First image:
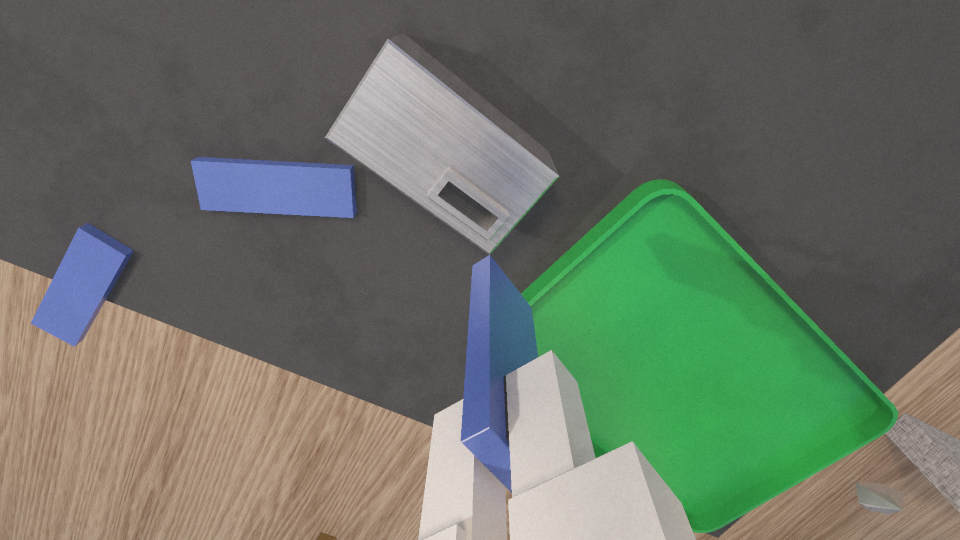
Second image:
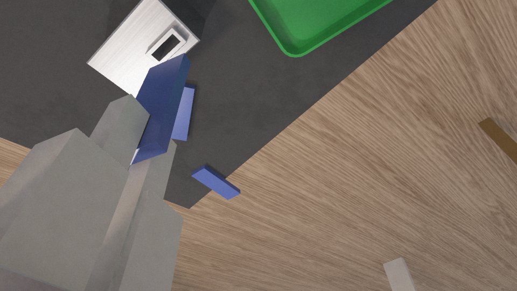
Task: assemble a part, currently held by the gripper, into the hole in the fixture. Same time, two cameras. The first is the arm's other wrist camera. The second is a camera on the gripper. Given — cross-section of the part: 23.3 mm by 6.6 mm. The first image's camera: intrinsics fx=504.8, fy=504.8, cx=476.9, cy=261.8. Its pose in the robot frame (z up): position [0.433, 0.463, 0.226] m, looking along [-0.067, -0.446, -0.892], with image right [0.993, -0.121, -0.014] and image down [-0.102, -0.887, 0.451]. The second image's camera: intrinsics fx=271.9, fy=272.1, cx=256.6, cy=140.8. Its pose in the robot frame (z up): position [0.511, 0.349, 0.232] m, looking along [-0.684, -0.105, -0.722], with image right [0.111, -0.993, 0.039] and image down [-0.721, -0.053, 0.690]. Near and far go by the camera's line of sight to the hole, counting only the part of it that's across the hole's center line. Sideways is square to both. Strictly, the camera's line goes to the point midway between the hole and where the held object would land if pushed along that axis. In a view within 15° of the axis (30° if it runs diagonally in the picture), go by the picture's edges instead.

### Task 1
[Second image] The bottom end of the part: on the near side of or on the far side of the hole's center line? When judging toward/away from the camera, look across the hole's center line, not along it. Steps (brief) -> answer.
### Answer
The second image: tip at (170, 65), hole at (165, 48)
The first image: tip at (502, 286), hole at (468, 206)
Let g be the gap along the axis, d the offset away from the second image's camera, and s the offset to the right in the second image
s ≈ 6.4 mm
In the second image it looks 7.3 mm out along the axis: 0.48 g + 0.88 d - 0.03 s = 7.3
In the first image it looks 13.0 mm across the axis (right is positive): -0.97 d - 0.24 s = 13.0
Solving: g = 43.1 mm, d = -15.0 mm
Answer: Near side
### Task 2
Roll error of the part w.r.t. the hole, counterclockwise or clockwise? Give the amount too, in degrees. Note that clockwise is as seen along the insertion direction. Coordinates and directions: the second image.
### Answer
16° clockwise
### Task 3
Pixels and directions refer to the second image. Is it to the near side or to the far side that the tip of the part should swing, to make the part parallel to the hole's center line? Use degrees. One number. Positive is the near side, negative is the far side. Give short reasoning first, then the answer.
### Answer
Tip at (170, 65)
50 mm back along its center line: (149, 121)
If it were straight, that would be at (148, 120)
The difference has a component of 0.6 px to the far side
At about 1.66 px/mm, that's 0.6 / 1.66 = 0.4 mm
Its back end leans asin(0.4 / 50) = 0° that way
Answer: 0
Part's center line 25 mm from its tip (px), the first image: (504, 332)
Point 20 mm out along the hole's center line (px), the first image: (466, 227)
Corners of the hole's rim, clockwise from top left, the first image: (448, 180), (498, 217), (486, 231), (437, 195)
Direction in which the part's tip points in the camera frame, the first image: [0.02, -0.46, 0.89]
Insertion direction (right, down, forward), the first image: [0.01, -0.45, 0.89]
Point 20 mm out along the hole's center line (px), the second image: (159, 61)
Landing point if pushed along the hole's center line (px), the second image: (182, 35)
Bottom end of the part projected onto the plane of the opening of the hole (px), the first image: (499, 233)
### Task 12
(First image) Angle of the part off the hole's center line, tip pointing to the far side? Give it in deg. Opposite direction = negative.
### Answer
0
